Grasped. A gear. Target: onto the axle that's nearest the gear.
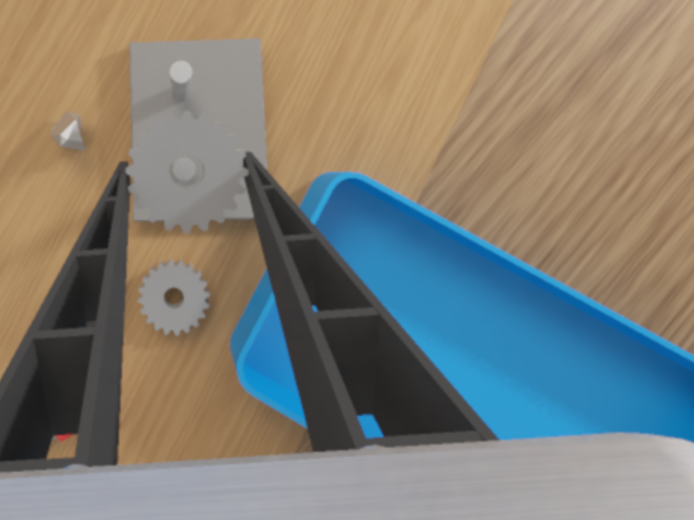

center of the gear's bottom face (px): (186, 169)
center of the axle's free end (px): (184, 169)
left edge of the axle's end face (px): (172, 169)
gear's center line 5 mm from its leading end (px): (186, 170)
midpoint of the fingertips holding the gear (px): (185, 167)
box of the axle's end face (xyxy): [173, 157, 195, 180]

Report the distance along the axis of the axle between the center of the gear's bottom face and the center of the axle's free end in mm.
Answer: Can't tell exactly from nearly end-on: probably 41 to 64 mm. A side view would settle it.
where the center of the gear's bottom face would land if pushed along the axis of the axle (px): (184, 169)
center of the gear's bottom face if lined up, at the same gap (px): (186, 169)
